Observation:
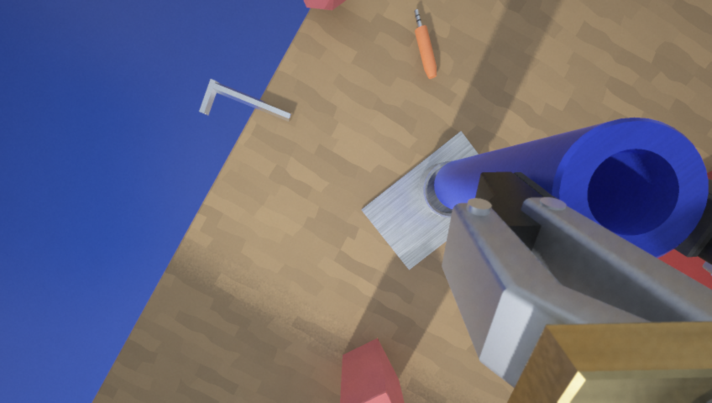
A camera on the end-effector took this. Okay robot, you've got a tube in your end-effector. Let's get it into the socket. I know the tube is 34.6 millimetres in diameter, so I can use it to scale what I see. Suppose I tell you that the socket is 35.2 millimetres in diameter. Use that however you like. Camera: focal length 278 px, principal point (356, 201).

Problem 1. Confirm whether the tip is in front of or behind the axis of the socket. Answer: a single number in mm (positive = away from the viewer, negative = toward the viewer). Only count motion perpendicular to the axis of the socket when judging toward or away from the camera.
1.7
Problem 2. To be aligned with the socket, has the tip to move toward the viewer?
Yes
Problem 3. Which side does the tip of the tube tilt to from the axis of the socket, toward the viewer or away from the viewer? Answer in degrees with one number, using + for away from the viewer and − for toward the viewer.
4
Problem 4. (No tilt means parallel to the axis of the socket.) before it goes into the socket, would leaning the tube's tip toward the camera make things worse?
no
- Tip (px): (459, 185)
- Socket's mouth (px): (451, 189)
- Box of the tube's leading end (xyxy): [434, 159, 485, 209]
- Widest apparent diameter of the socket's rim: 49 px
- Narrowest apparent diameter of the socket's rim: 47 px
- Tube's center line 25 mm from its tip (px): (472, 185)
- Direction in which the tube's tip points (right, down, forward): [0.06, -0.07, 1.00]
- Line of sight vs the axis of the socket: 20°
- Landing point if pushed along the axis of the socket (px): (454, 184)
